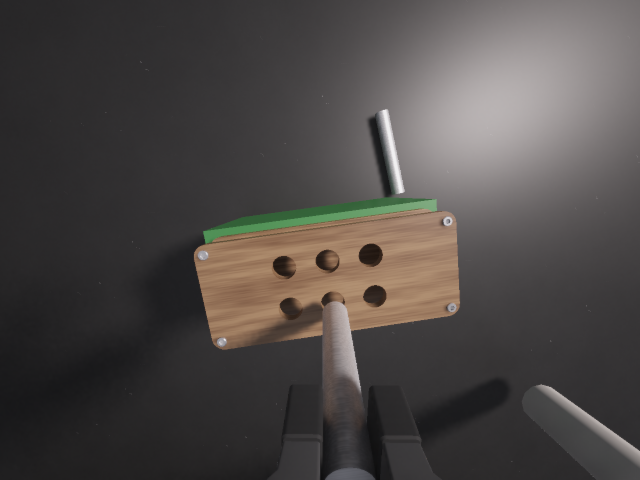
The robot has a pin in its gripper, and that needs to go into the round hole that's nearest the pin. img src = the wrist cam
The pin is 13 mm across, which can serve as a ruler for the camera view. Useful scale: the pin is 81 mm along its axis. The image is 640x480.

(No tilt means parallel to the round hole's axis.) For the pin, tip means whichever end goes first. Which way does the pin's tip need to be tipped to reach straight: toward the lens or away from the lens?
Away from the lens, by 3.4°.
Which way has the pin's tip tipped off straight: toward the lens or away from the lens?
Toward the lens, by 3.4°.
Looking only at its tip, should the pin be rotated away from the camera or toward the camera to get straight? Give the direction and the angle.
Away from the camera, 3.4°
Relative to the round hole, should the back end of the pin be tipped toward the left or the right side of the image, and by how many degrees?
Toward the right side, 4.4 degrees
